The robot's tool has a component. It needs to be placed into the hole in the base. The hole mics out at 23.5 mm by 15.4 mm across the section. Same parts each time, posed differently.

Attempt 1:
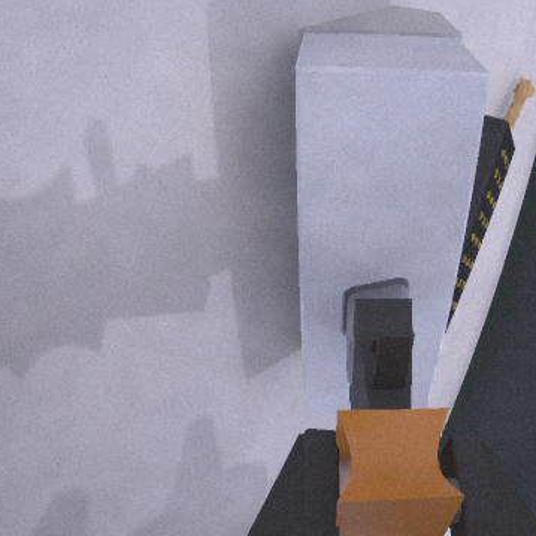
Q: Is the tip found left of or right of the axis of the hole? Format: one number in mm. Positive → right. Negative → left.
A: 0.2

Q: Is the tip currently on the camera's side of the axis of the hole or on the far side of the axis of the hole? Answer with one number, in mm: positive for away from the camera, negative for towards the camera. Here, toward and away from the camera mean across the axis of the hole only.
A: 0.3

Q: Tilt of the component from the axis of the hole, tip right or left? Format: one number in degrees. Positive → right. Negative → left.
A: 0
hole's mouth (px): (373, 314)
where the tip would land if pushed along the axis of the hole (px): (374, 314)

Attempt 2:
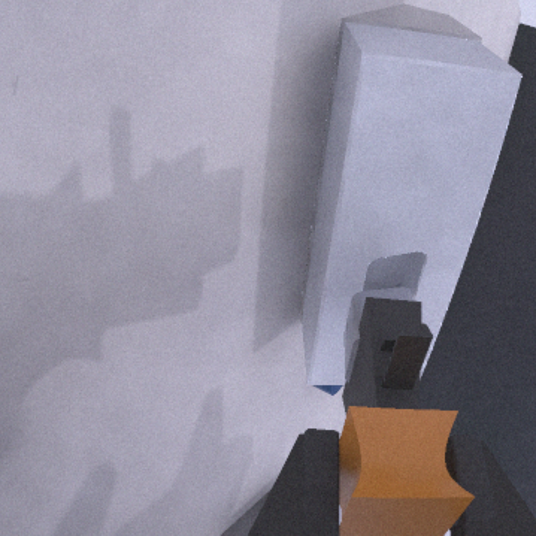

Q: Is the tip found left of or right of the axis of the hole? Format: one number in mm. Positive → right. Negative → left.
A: -6.2

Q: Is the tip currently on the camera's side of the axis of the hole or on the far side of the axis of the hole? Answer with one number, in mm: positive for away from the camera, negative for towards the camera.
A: -3.0

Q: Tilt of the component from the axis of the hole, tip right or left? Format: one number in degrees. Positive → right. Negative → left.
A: 6
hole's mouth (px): (391, 285)
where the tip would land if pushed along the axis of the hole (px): (367, 283)

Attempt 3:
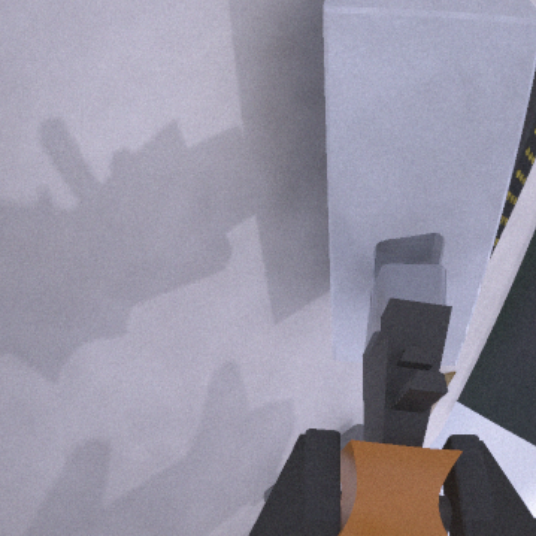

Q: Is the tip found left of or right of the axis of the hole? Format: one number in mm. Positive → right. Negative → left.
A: -0.2

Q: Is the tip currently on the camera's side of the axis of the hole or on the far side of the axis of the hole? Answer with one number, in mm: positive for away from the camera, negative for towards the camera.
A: -0.4

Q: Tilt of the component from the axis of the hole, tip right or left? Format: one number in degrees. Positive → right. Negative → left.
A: 4
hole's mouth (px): (406, 267)
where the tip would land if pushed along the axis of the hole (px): (405, 266)

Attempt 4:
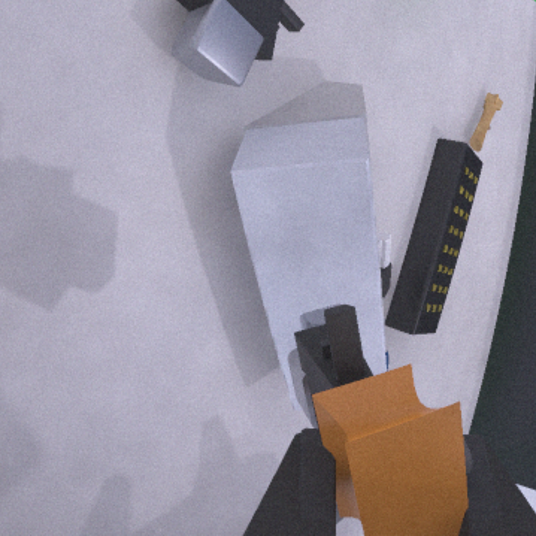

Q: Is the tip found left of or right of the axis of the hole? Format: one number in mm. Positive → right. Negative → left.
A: -2.0

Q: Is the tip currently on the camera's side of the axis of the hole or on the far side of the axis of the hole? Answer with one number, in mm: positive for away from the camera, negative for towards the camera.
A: -18.9

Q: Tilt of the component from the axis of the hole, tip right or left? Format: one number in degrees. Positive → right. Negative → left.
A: -17
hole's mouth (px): (324, 331)
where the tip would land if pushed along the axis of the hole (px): (319, 289)

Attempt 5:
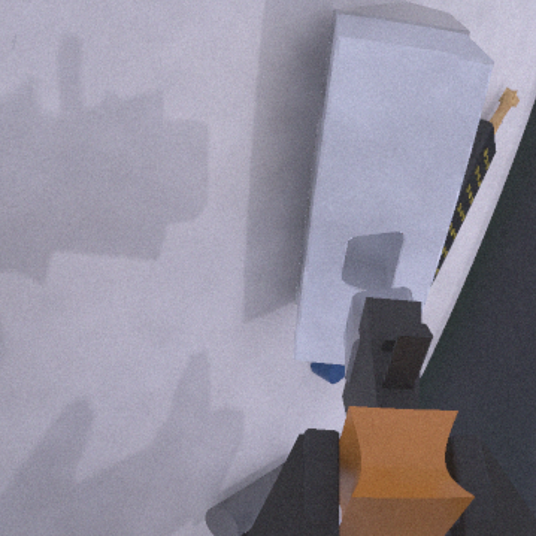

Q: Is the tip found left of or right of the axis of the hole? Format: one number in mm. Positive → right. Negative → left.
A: 0.0

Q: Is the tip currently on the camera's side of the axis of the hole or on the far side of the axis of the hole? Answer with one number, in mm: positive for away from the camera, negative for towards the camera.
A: 0.0

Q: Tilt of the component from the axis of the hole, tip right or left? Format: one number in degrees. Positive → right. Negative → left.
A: 0
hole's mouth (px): (370, 263)
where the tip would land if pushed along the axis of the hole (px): (370, 263)

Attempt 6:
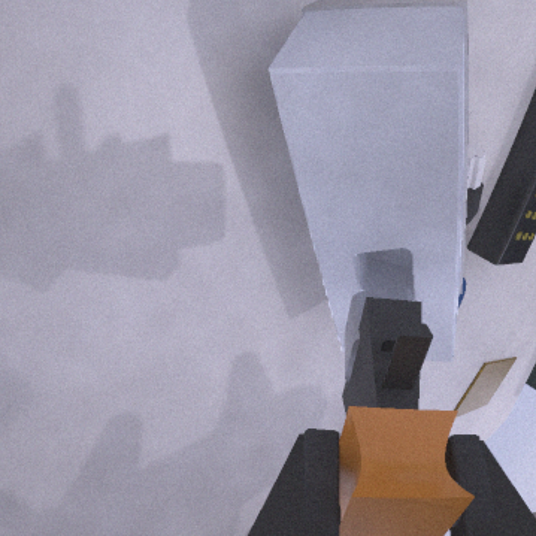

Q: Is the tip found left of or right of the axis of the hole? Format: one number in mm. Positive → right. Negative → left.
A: -0.4

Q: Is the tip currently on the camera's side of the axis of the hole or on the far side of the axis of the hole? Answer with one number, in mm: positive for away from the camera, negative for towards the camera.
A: -0.3

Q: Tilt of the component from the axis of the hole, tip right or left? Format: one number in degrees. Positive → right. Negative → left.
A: -11
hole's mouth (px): (384, 276)
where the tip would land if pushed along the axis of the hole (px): (383, 275)
